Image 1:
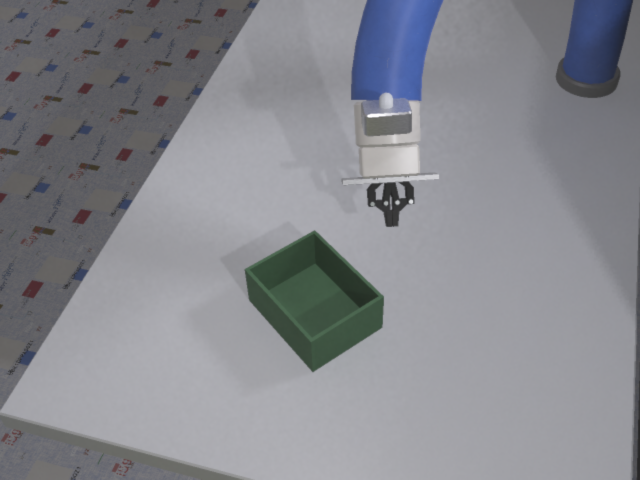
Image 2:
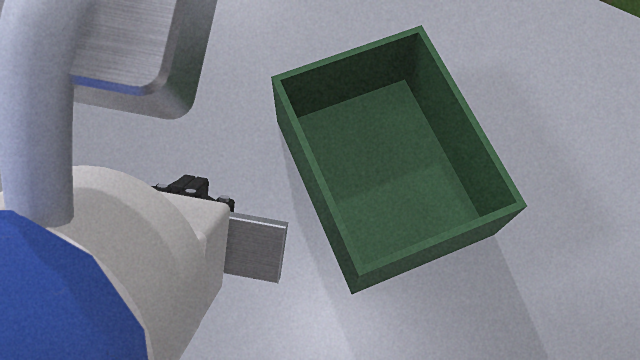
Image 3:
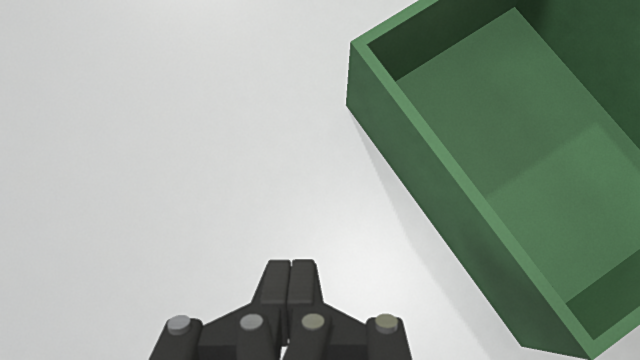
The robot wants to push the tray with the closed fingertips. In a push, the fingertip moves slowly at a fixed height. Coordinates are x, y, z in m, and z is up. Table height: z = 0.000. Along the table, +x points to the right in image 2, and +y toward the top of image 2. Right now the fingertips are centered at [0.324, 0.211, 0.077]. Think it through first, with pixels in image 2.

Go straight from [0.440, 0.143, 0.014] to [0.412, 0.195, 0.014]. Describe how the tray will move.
Center of mass: [385, 163]
Path: [419, 346] to [365, 253]
Looking along the push, its line passes 0.037 m left of the center of mass.
Pushing on the left turns it clockwise.
Answer: It slides, and turns clockwise by about 10° (seen from above).
